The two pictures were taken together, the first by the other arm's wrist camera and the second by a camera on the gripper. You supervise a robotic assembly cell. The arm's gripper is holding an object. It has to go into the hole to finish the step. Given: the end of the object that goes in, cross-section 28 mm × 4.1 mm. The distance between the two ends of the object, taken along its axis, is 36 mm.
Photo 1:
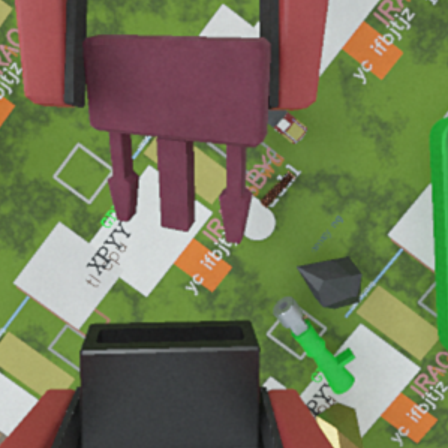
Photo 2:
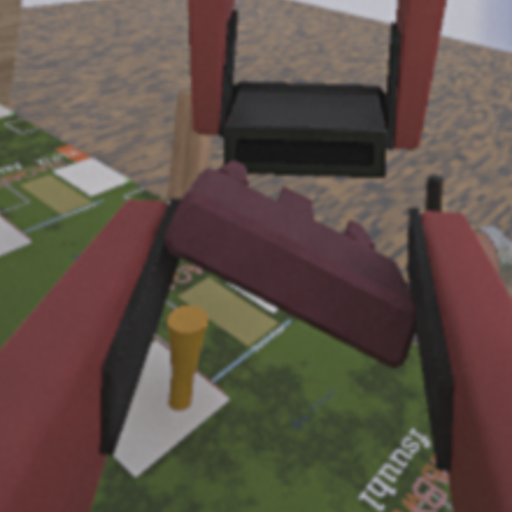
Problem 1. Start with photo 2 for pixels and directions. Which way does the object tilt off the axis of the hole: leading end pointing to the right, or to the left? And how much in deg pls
1 degree left
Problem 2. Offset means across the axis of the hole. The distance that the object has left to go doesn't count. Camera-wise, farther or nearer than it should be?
Nearer
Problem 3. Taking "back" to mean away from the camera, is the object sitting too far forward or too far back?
too far forward
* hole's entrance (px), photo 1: [170, 334]
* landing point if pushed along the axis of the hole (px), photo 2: [297, 148]
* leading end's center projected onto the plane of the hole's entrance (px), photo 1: [178, 336]
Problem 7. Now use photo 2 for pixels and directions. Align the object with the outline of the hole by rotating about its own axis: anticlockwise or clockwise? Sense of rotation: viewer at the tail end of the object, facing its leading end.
anticlockwise
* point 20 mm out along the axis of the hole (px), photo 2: [301, 203]
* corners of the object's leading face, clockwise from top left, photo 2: [232, 159], [364, 225], [354, 251], [221, 183]
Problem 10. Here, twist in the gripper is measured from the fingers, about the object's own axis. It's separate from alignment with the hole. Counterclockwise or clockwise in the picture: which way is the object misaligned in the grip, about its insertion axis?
clockwise
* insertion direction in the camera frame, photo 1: [0.00, 1.00, 0.07]
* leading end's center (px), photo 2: [292, 204]
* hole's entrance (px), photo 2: [305, 152]
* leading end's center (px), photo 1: [178, 225]
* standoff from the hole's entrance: 22.0 mm
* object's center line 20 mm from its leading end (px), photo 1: [174, 127]
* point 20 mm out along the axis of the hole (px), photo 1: [170, 235]
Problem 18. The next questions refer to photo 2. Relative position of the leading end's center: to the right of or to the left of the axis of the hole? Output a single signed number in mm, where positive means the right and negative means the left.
-1.5
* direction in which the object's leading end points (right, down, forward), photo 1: [0.02, 0.95, 0.32]
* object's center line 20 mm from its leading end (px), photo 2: [291, 240]
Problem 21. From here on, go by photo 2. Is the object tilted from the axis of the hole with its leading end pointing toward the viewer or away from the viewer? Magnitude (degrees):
15 degrees away
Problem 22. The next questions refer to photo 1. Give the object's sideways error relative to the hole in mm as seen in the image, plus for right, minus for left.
+1.5 mm
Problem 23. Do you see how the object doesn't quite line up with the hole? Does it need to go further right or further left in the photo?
It needs to go further left.
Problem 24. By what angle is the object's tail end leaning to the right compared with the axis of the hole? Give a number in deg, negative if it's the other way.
-2
